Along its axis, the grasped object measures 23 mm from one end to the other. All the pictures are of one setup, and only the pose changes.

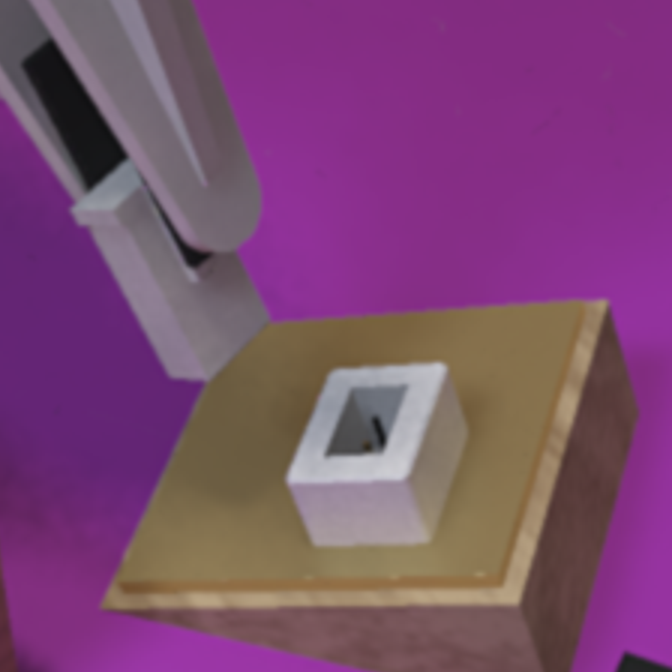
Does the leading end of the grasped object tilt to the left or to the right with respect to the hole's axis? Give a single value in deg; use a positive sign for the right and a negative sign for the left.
4
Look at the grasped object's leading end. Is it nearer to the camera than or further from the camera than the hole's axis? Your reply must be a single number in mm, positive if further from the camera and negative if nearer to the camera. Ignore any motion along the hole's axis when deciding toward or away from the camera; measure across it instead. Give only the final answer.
8.6
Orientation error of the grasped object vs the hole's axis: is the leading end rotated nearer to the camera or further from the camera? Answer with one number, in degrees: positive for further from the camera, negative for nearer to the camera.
-8
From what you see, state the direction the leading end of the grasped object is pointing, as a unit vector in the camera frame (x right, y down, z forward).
[0.39, 0.71, 0.58]

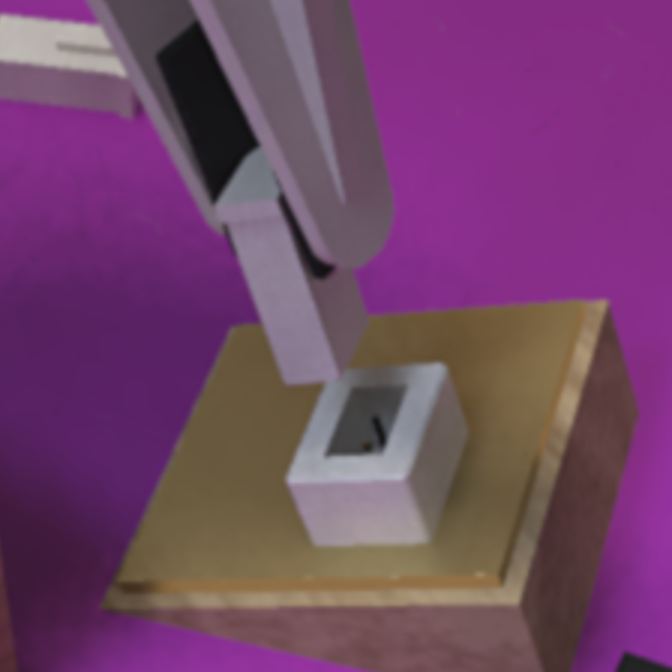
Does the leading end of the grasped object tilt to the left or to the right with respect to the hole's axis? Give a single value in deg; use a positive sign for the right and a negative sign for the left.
-1
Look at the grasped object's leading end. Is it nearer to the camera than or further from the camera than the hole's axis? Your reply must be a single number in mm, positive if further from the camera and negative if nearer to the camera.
2.5
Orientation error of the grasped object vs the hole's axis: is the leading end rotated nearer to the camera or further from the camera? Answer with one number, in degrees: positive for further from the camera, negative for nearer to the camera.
-6
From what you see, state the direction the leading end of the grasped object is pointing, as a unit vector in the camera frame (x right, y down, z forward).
[0.29, 0.73, 0.61]

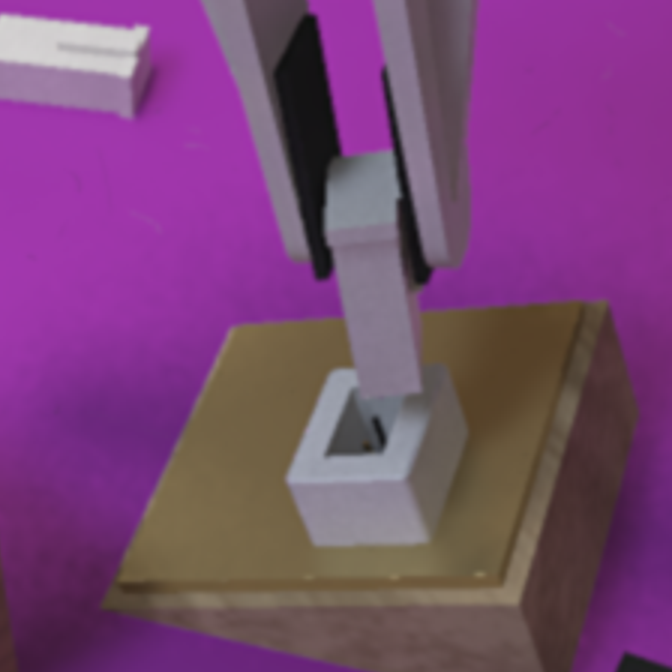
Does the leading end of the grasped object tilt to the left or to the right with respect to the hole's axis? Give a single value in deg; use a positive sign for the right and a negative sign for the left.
-7
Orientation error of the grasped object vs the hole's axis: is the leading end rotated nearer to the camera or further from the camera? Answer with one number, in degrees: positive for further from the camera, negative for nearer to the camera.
3
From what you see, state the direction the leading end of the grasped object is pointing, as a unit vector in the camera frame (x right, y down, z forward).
[0.16, 0.66, 0.73]

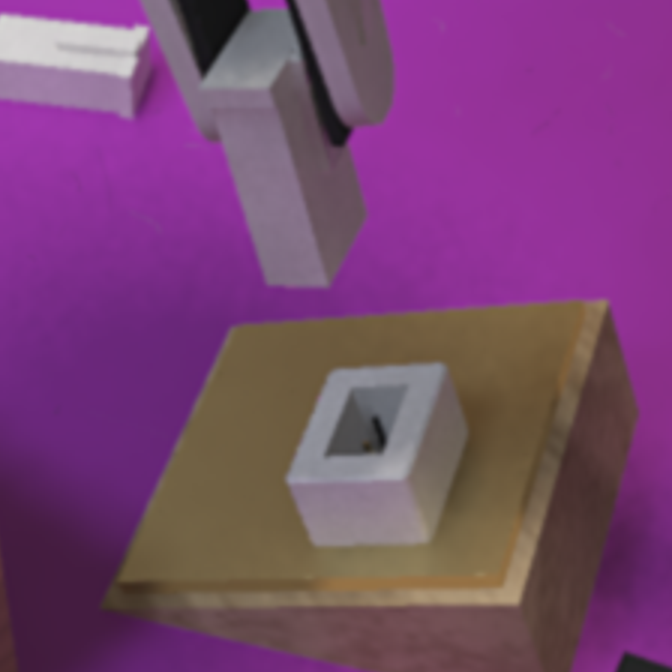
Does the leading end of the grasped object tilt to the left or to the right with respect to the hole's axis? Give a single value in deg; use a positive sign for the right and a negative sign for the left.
-3
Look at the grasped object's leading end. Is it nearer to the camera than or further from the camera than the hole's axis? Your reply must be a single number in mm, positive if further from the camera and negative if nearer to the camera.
-10.5
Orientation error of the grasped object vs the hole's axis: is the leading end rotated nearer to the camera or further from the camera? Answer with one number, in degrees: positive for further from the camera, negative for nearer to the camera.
2
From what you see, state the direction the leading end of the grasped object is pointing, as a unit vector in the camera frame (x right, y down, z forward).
[0.23, 0.66, 0.72]

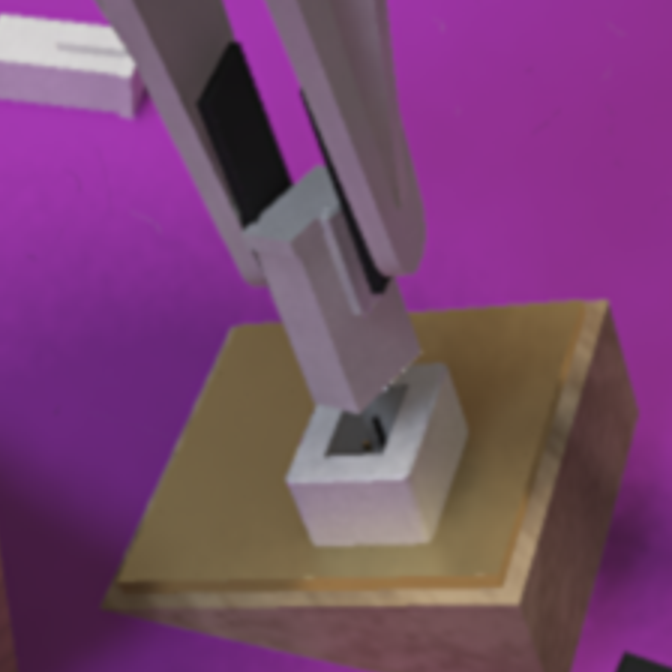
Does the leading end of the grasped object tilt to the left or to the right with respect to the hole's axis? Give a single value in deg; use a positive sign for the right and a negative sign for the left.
0
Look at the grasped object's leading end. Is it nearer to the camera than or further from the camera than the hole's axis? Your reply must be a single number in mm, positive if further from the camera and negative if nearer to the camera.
-1.1
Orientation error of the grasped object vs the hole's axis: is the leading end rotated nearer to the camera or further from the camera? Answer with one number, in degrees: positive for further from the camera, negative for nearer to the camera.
-3
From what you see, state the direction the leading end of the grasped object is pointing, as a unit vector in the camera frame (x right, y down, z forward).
[0.31, 0.70, 0.64]

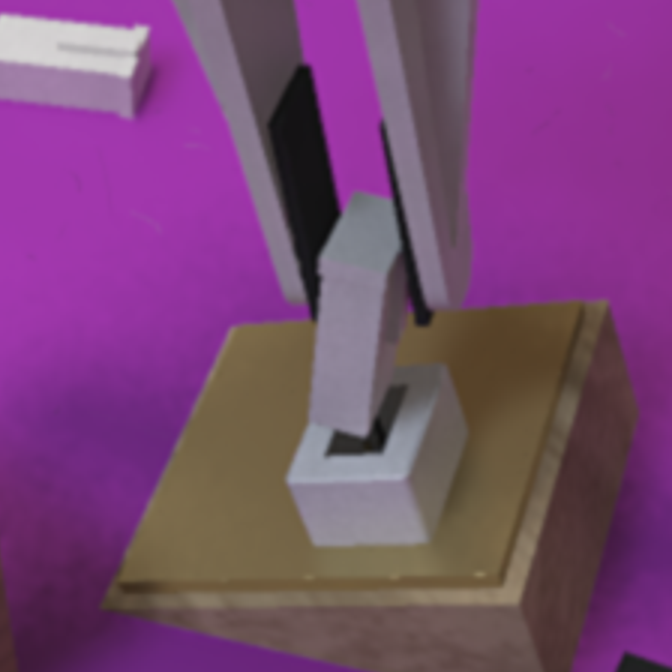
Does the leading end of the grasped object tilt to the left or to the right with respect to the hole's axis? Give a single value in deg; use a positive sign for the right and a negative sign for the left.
-21
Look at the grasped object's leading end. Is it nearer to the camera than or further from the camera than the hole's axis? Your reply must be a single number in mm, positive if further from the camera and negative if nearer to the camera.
1.2
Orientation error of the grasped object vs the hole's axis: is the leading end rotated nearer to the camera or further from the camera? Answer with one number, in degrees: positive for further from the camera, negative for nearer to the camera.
7
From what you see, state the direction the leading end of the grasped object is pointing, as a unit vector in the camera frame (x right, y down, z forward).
[-0.08, 0.67, 0.74]

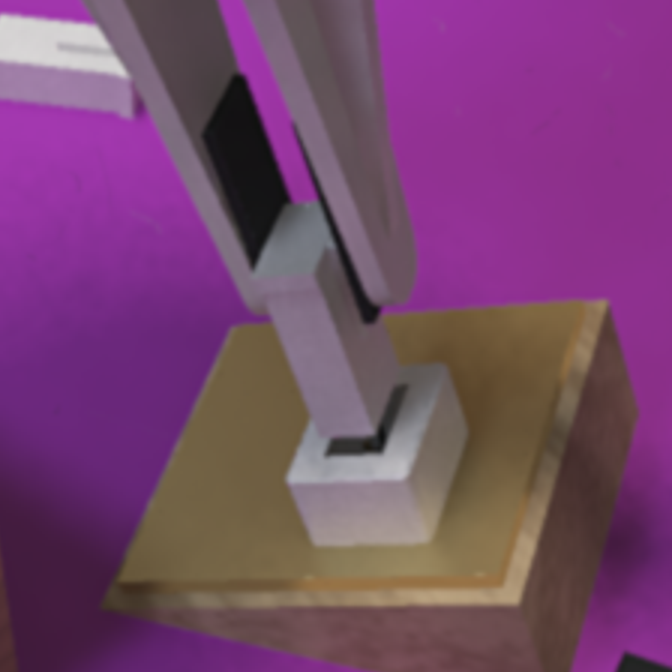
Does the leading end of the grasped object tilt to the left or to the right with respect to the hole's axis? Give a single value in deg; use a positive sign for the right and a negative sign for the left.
0
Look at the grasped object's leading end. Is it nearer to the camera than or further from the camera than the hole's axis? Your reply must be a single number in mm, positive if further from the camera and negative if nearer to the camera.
0.0
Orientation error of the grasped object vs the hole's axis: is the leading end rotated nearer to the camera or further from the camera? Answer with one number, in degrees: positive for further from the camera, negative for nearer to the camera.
0
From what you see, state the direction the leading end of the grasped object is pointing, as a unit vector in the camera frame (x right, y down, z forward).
[0.29, 0.66, 0.69]

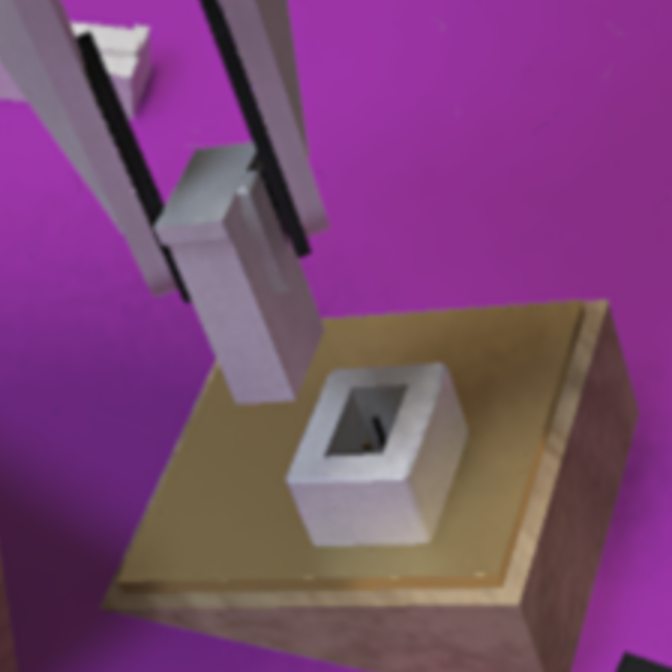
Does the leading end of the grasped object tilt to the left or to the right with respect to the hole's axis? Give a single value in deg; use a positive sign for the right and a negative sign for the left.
0
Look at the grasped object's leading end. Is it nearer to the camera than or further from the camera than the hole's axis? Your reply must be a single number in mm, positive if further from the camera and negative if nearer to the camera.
-9.4
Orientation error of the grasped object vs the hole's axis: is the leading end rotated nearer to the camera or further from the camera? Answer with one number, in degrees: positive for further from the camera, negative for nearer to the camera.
0
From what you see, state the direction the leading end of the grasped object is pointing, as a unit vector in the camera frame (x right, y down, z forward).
[0.29, 0.66, 0.69]
